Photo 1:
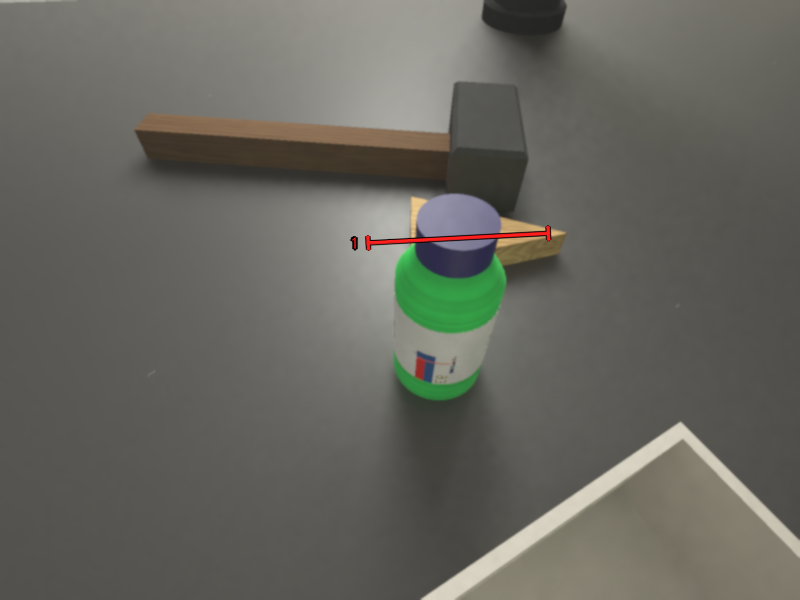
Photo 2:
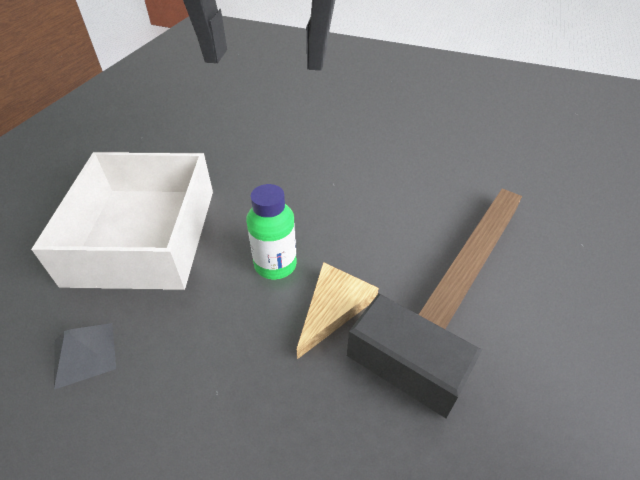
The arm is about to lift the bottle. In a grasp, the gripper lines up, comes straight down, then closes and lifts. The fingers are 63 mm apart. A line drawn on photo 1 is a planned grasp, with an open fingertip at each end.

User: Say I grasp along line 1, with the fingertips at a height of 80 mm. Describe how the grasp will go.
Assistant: It's held firmly, and lifts cleanly.
